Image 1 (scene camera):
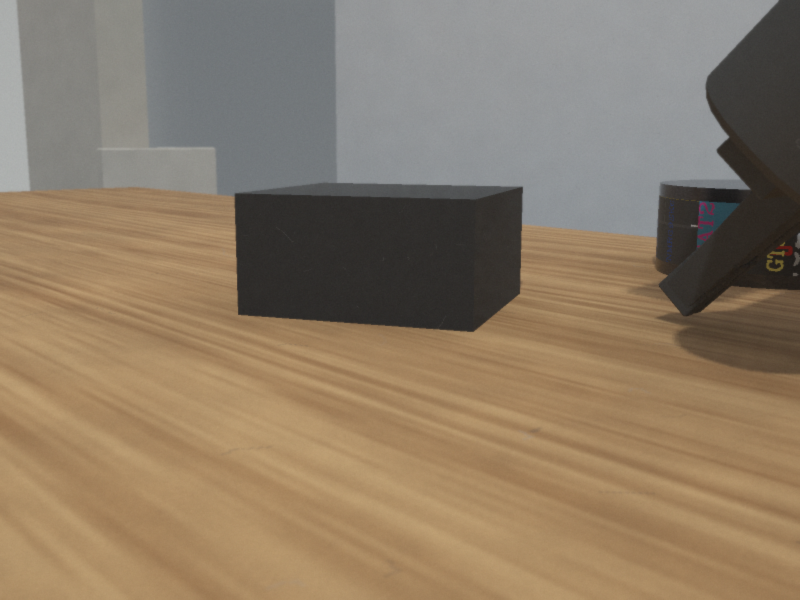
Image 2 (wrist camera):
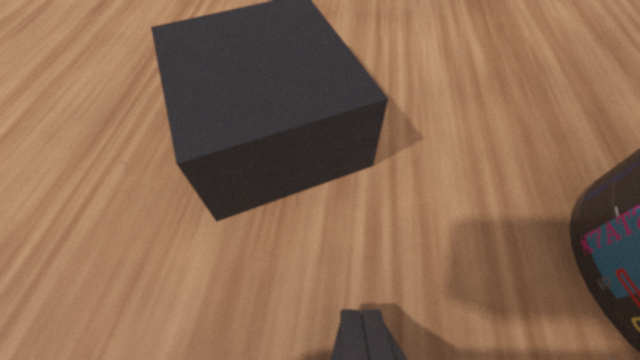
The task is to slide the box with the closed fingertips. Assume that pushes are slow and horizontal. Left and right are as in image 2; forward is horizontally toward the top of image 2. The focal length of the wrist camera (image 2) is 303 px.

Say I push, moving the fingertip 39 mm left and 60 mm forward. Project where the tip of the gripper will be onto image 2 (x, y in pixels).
(250, 160)

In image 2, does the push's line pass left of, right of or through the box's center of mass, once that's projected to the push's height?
Left of it

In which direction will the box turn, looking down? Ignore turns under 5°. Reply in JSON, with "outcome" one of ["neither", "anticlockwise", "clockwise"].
{"outcome": "clockwise"}
